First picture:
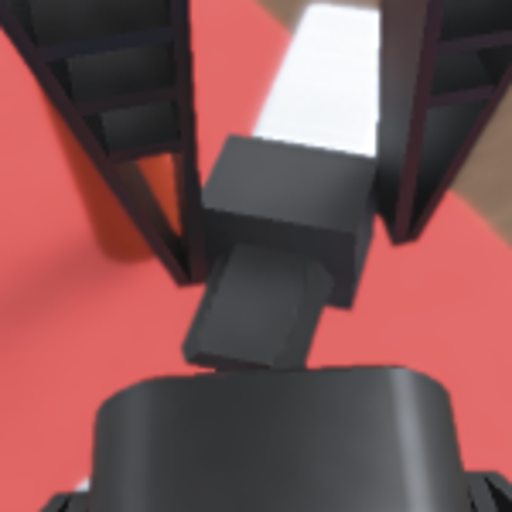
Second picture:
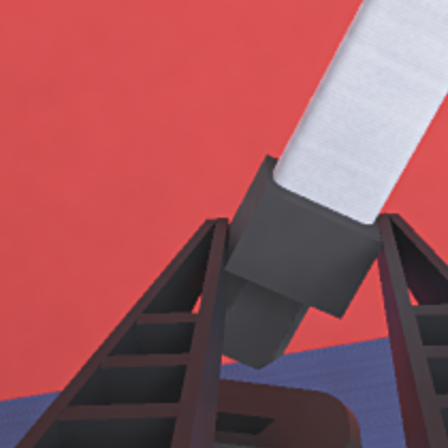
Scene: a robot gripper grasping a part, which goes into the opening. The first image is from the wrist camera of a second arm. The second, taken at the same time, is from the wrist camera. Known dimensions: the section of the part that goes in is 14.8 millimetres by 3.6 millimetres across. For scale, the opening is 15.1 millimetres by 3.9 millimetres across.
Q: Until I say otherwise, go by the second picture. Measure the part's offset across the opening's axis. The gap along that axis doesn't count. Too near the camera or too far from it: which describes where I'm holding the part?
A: Too far from it.
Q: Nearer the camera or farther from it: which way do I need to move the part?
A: Nearer the camera.
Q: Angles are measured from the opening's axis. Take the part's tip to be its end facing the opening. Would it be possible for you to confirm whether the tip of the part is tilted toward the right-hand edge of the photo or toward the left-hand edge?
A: It is tilted toward the left-hand edge.
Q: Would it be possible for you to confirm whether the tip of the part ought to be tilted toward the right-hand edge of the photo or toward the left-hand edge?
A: It ought to be tilted toward the right-hand edge.
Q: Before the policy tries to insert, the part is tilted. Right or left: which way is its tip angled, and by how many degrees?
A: Left, 17 degrees
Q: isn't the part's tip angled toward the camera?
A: yes
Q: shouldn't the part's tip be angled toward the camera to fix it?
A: no
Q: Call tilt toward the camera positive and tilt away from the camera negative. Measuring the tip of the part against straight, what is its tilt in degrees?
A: +4°
